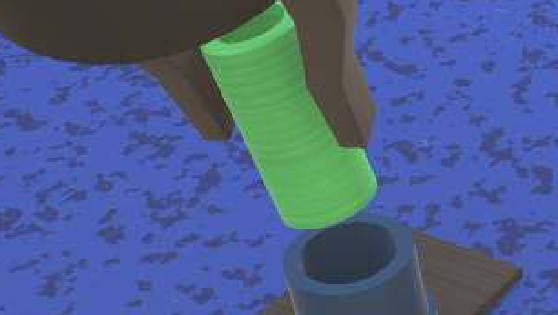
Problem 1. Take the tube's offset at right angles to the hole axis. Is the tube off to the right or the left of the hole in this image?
The left
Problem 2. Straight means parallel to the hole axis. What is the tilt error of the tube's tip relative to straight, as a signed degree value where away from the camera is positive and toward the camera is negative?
-5°
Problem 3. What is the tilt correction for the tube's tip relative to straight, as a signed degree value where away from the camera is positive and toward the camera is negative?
+5°
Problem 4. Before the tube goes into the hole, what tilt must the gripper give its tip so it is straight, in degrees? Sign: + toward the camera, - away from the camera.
-5°
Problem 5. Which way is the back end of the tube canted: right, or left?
It's canted left.
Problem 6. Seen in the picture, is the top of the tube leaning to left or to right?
left
